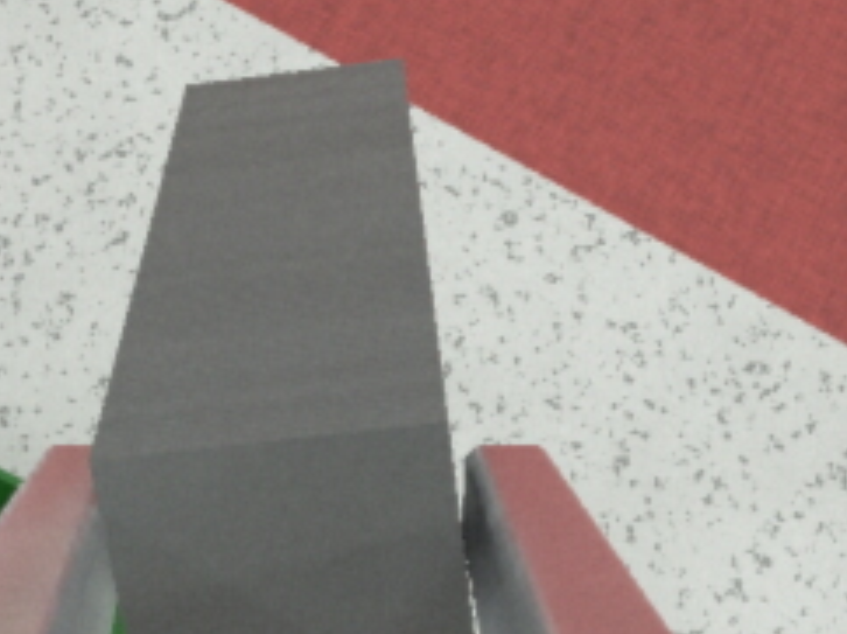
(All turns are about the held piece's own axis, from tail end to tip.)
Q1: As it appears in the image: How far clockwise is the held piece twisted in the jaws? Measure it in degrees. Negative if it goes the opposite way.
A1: -8
